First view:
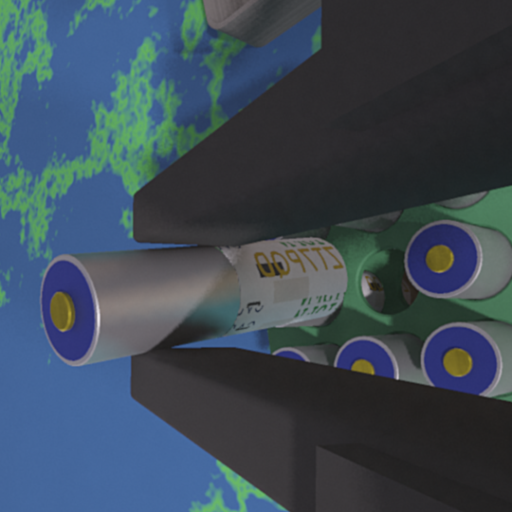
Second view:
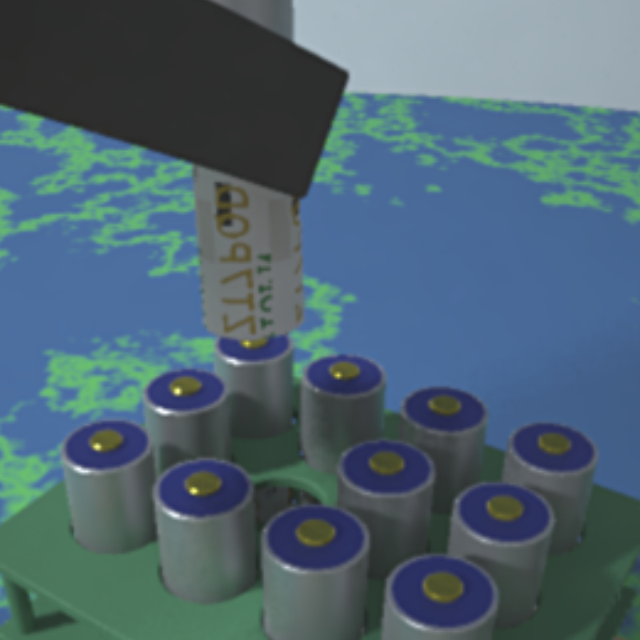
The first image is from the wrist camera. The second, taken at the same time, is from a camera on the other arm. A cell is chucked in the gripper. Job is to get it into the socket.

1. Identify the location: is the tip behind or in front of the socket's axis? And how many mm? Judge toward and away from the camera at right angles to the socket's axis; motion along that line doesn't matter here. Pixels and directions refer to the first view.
5.9 mm in front
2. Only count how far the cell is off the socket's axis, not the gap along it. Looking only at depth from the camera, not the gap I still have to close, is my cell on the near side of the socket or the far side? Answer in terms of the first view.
It's on the near side.
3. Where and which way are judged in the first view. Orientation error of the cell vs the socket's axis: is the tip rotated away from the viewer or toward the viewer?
toward
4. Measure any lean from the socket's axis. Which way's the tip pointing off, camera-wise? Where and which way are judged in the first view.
Toward the camera.
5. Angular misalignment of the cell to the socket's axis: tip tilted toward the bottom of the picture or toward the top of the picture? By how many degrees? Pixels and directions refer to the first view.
6.8 degrees up
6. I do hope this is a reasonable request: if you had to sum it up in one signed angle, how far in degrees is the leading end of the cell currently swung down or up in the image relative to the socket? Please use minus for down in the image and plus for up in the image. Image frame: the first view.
+6.8°
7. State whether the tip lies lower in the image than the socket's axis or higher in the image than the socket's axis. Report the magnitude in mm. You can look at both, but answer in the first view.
0.1 mm lower
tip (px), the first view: (314, 277)
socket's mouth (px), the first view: (387, 281)
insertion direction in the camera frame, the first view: [0.73, 0.01, 0.68]
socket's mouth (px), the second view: (280, 503)
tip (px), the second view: (254, 322)
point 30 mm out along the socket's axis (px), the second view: (279, 381)
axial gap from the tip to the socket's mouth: 44.7 mm
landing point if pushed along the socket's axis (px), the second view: (258, 514)
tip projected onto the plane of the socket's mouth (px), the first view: (406, 283)
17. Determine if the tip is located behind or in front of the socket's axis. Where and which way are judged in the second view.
in front
